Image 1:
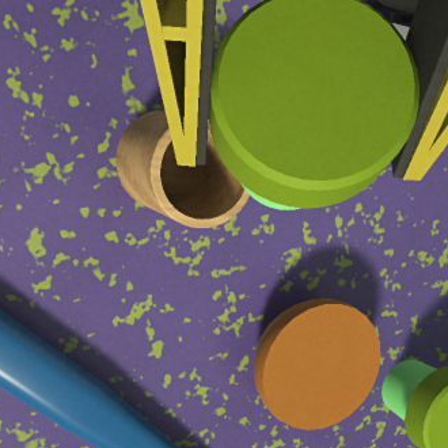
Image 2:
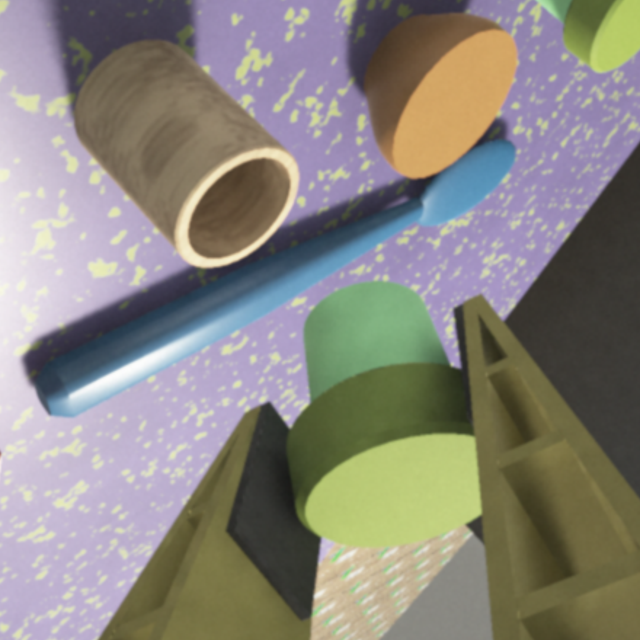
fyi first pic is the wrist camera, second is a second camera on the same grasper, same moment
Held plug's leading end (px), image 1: [286, 158]
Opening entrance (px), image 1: [205, 172]
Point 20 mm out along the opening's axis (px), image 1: [243, 182]
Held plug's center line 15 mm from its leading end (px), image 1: [300, 124]
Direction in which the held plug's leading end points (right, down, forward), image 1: [-0.03, 0.10, 0.99]
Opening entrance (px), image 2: [240, 210]
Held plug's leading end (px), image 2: [365, 326]
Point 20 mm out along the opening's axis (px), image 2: [317, 289]
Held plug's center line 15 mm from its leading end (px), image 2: [387, 408]
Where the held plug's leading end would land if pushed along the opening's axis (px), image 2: [232, 189]
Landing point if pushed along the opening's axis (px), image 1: [216, 146]
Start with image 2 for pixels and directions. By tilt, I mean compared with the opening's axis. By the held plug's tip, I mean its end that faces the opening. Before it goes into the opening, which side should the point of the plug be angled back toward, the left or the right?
It should be angled back toward the left.
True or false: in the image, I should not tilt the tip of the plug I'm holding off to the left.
False
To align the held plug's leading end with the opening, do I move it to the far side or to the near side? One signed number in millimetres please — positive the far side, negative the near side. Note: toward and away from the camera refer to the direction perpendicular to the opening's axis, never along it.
5.8
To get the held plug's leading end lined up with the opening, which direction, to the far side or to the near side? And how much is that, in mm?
Far side, 5.8 mm
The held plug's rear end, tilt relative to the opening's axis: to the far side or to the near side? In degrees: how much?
Near side, 22°
